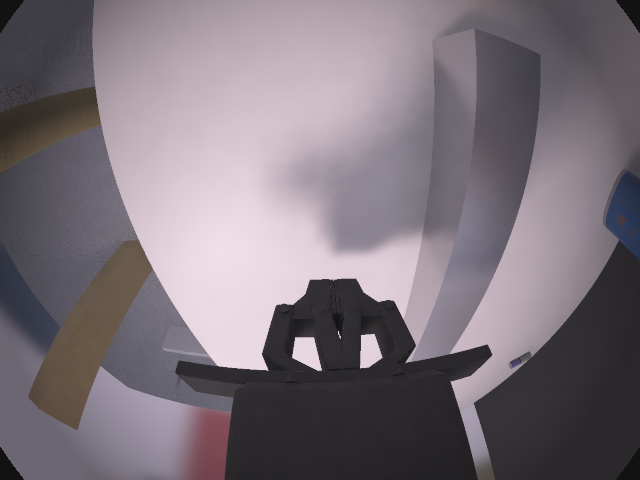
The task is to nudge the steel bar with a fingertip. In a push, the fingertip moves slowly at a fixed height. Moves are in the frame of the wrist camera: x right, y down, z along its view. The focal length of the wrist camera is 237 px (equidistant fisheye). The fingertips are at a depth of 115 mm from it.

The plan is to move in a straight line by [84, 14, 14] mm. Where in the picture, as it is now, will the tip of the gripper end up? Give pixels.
[462, 300]

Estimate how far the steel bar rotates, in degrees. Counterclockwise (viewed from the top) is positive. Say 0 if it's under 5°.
24
